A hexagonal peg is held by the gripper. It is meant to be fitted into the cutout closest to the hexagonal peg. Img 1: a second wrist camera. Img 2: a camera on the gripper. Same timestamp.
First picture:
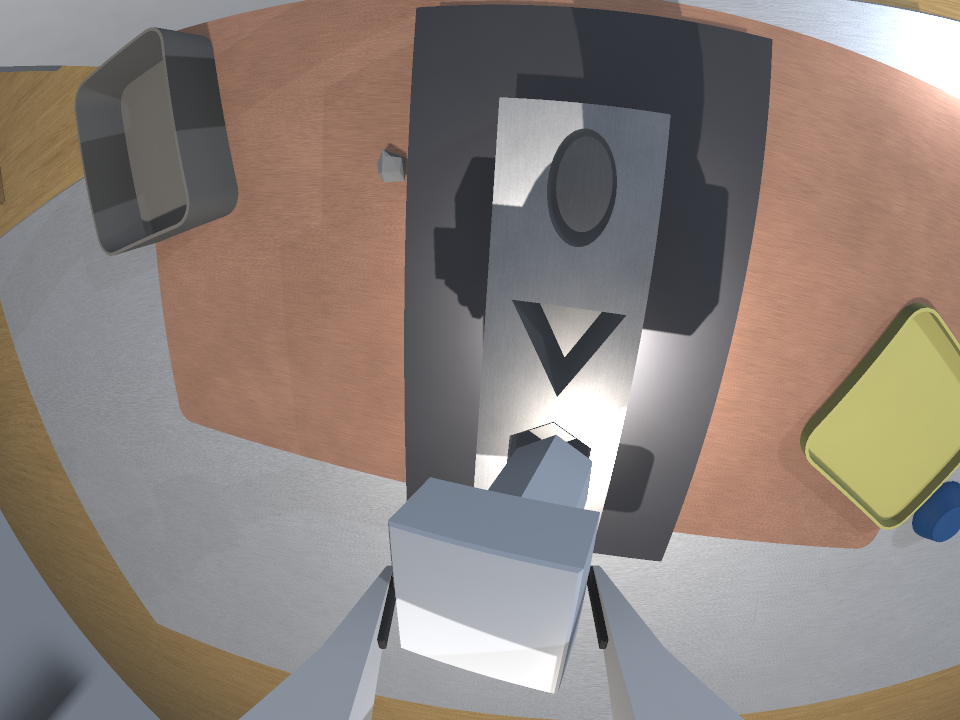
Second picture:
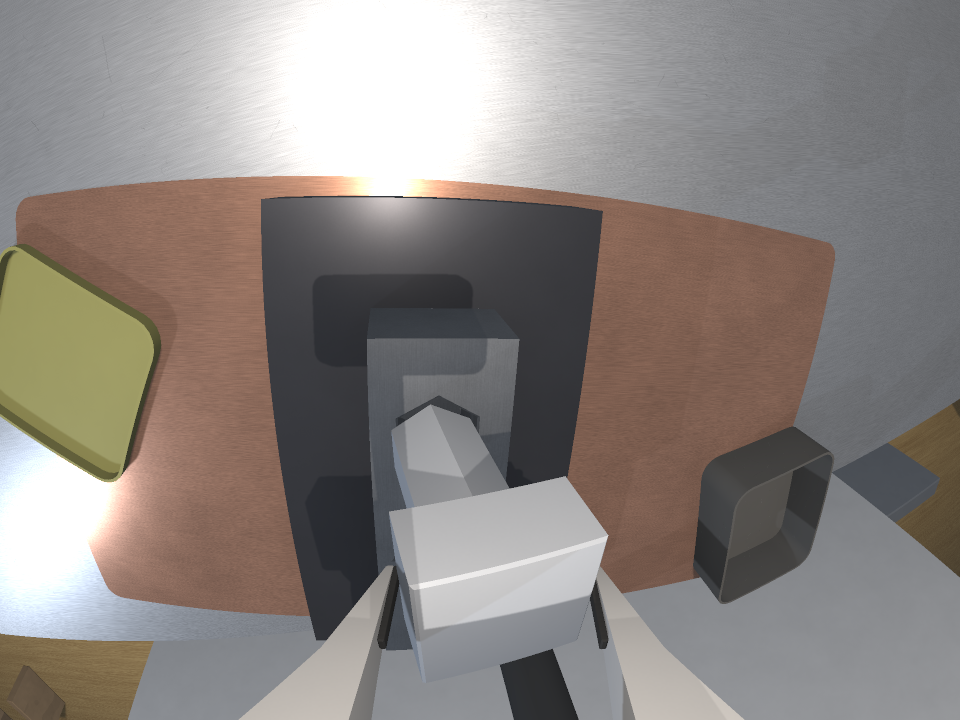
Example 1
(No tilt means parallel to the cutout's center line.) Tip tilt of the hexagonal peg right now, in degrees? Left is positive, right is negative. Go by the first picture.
-8.3°

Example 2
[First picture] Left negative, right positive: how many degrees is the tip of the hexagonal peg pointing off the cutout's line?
8.3°

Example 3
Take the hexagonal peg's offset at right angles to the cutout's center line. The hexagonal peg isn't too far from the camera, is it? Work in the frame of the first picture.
Yes, it is.

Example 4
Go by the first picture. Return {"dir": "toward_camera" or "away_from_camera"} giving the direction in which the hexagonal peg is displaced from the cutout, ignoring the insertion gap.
{"dir": "away_from_camera"}

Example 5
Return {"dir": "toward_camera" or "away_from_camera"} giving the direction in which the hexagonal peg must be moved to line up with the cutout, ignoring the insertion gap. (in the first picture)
{"dir": "toward_camera"}

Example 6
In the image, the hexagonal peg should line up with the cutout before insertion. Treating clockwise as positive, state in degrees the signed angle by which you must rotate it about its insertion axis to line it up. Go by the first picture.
+3.8°

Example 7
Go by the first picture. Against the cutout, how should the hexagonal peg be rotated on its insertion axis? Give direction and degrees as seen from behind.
Clockwise 3.8°

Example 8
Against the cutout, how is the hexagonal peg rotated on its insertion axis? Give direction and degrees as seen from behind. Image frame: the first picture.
Anticlockwise 3.8°

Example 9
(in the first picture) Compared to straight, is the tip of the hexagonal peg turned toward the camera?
No

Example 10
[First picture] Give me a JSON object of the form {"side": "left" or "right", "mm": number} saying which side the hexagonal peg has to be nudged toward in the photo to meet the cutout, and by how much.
{"side": "left", "mm": 3.4}

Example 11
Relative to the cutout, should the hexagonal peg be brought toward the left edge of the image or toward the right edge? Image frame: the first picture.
It should be brought toward the left edge.

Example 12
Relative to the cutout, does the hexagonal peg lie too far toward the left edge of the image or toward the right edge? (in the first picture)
It lies too far toward the right edge.
